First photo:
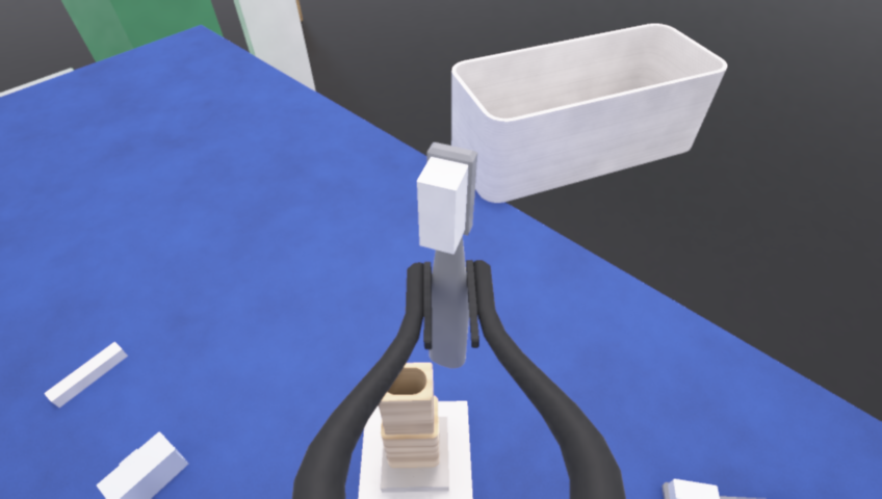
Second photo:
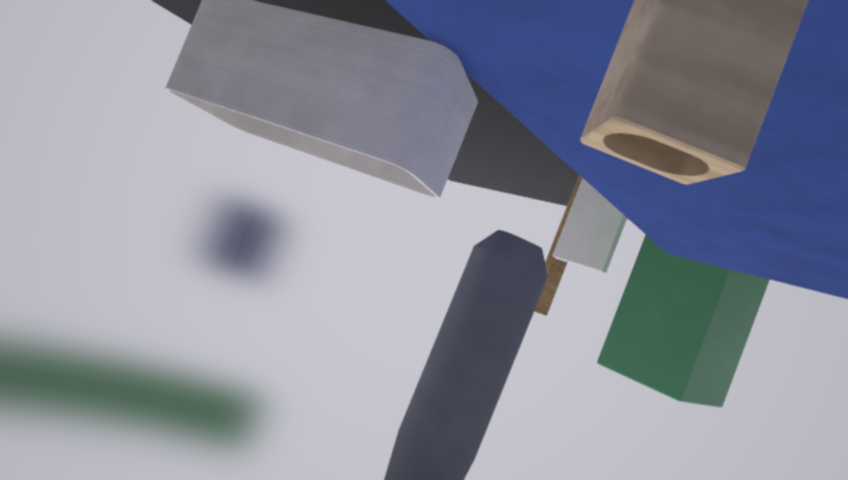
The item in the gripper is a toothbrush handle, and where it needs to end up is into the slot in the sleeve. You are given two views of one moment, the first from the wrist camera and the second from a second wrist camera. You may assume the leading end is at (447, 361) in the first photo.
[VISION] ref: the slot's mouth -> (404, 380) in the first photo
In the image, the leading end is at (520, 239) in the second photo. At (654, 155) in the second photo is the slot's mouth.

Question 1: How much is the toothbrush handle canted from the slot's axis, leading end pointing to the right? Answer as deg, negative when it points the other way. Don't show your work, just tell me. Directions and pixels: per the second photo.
1
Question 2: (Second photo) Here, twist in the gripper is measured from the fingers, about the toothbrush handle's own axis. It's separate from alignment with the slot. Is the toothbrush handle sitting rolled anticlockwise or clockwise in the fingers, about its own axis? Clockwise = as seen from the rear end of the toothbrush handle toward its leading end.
clockwise
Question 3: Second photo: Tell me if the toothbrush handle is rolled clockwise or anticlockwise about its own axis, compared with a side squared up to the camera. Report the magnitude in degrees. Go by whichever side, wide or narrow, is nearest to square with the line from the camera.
clockwise, 32°
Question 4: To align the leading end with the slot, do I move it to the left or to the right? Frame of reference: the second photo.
right
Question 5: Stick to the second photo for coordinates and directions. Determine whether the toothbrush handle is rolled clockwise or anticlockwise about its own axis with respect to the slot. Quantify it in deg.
clockwise, 20°
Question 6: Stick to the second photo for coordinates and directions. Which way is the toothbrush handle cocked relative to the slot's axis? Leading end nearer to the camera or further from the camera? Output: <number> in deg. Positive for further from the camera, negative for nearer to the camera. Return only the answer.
0
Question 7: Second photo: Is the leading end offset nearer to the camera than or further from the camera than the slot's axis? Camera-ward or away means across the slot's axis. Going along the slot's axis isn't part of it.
nearer
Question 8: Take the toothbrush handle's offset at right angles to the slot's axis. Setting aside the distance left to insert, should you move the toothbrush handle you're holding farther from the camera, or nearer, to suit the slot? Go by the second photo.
Farther
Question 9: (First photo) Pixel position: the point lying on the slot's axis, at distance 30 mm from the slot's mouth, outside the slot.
(399, 343)
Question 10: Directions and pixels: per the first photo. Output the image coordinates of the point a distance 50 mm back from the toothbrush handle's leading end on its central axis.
(449, 279)
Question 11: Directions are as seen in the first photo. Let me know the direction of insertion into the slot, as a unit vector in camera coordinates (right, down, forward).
[0.01, 0.67, 0.75]
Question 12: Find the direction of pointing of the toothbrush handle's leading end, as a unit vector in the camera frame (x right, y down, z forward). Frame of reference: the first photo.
[0.00, 0.66, 0.75]
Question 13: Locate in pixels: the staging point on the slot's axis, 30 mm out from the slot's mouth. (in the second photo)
(593, 314)
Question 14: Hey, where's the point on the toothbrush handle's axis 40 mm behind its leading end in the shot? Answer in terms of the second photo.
(427, 466)
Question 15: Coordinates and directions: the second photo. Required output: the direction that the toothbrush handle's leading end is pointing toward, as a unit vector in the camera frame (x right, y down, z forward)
[0.38, -0.92, 0.03]
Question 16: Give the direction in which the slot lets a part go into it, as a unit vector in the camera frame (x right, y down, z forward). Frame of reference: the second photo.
[0.37, -0.93, 0.03]
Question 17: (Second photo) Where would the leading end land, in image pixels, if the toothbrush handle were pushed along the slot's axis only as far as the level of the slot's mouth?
(569, 111)
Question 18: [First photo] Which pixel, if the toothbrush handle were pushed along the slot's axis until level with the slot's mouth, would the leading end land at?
(447, 389)
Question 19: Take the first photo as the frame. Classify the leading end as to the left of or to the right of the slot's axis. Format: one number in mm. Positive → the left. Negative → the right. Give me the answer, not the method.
-17.2
